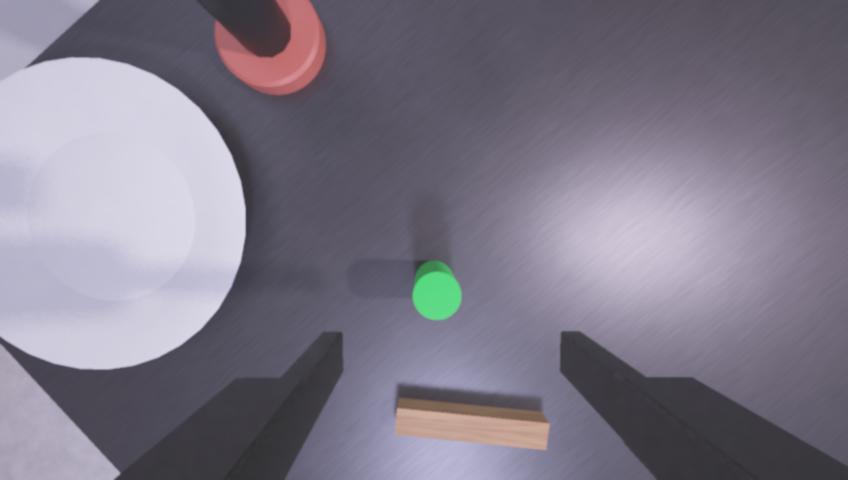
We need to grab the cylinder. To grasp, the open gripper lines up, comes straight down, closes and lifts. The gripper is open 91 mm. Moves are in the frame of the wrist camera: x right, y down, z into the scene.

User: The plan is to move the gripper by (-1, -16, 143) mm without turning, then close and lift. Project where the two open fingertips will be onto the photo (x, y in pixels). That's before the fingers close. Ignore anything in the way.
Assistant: (383, 276) and (489, 276)

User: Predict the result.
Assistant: It's held firmly, and lifts cleanly.

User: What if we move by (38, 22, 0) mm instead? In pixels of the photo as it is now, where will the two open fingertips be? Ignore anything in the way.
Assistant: (433, 404) and (650, 403)

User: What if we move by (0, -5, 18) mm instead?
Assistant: (352, 329) and (544, 329)

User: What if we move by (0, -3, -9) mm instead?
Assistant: (337, 352) and (569, 352)

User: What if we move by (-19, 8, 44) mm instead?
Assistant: (328, 338) and (491, 338)

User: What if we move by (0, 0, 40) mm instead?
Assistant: (361, 327) and (529, 326)

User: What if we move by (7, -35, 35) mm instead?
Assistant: (372, 263) and (544, 262)

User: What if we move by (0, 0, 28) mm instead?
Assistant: (356, 333) and (535, 333)
